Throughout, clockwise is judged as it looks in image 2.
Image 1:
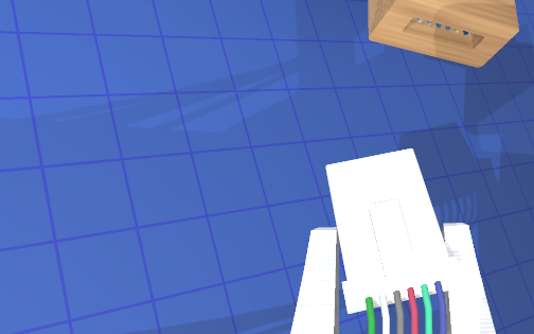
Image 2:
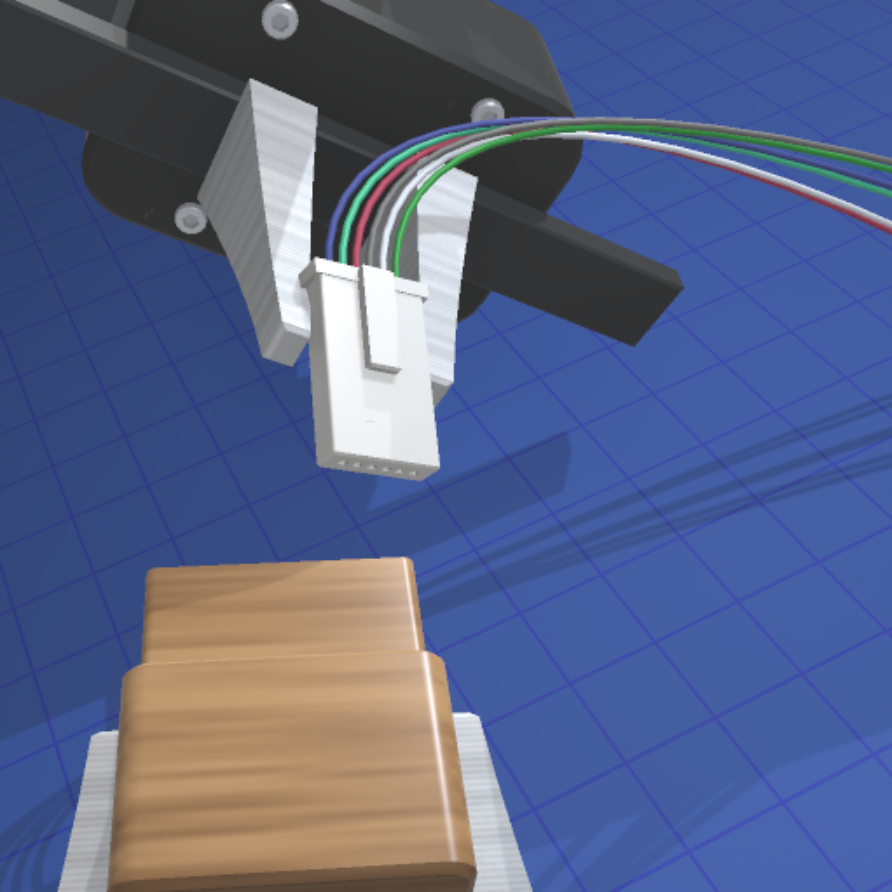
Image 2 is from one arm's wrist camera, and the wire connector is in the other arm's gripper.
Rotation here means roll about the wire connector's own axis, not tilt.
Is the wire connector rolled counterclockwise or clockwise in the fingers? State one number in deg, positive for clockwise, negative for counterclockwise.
3.0
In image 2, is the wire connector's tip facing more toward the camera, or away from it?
Toward
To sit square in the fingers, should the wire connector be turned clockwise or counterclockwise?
Counterclockwise
